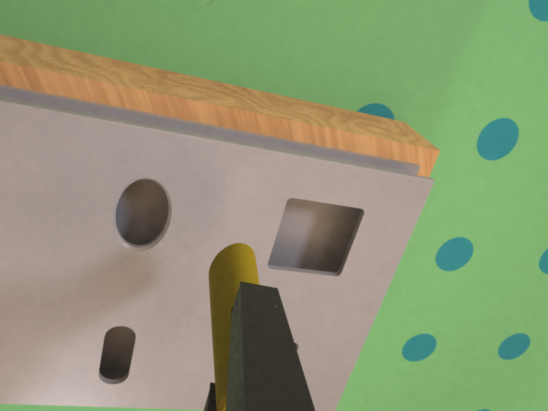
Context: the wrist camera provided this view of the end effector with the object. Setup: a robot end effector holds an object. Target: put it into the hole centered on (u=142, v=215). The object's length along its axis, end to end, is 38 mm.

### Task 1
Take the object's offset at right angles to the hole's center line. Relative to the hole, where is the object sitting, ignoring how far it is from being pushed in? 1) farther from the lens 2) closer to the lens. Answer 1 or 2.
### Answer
1
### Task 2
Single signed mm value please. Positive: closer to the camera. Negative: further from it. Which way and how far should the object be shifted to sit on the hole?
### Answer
6.5
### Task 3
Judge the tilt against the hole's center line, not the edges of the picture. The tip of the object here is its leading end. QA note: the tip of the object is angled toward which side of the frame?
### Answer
Right
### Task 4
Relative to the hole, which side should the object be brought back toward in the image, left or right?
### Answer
Left
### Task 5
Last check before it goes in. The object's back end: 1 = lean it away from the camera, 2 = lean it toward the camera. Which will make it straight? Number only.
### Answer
2
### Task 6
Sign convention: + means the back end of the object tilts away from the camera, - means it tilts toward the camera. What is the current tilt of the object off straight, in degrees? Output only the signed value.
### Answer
+13
